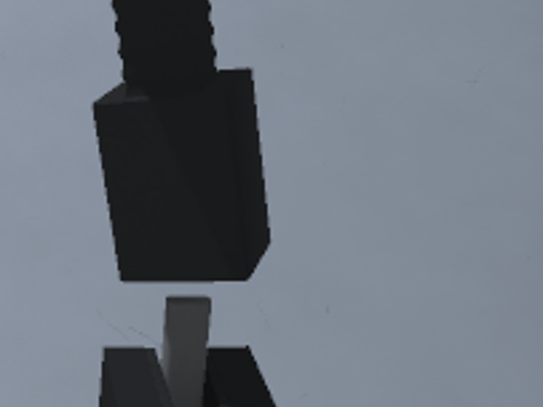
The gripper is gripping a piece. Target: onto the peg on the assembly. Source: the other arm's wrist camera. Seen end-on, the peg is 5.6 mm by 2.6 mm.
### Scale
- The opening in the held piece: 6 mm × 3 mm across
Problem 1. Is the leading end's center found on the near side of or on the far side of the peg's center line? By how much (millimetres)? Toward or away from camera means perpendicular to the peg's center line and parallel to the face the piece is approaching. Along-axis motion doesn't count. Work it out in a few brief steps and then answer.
Leading end at (196, 262), peg at (188, 299)
Gap along the axis ≈ 6.2 mm
Pushed straight on, it lands at (192, 310)
Its miss has a component of 10.0 px to the near side
Scale that way ≈ 3.29 px/mm
Offset = 10.0 / 3.29 = 3.0 mm
Final answer: 3.0 mm to the near side

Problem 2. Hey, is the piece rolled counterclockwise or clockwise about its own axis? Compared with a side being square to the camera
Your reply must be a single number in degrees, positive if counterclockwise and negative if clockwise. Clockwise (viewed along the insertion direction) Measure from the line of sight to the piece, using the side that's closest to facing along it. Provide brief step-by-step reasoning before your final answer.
Across its leading end, its midline runs from (134, 263) to (261, 261)
Square to the camera, that would run from (131, 271) to (262, 254)
So it's rolled about 18° clockwise
Final answer: -18

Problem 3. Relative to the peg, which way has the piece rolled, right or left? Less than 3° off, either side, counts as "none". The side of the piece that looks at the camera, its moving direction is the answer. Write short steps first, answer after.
Across its leading end, its midline runs from (134, 263) to (261, 261)
Matched to the peg, that would run from (132, 274) to (260, 250)
So it's rolled about 28° left
Final answer: Left

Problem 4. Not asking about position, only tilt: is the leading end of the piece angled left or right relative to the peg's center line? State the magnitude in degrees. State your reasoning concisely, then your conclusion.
Leading end at (196, 262)
30 mm back along its center line: (162, 8)
If it were straight, that would be at (219, 5)
The difference has a component of 57.3 px left
At about 9.28 px/mm, that's 57.3 / 9.28 = 6.2 mm
Its back end leans asin(6.2 / 30) = 12° that way, so its leading end points right
Final answer: 12° right

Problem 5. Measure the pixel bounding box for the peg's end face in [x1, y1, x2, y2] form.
[166, 295, 211, 304]

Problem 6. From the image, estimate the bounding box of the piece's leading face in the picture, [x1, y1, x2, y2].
[117, 242, 272, 283]

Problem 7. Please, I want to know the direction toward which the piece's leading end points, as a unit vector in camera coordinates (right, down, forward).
[0.18, 0.93, 0.32]

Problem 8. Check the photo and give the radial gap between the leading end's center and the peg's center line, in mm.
3.1
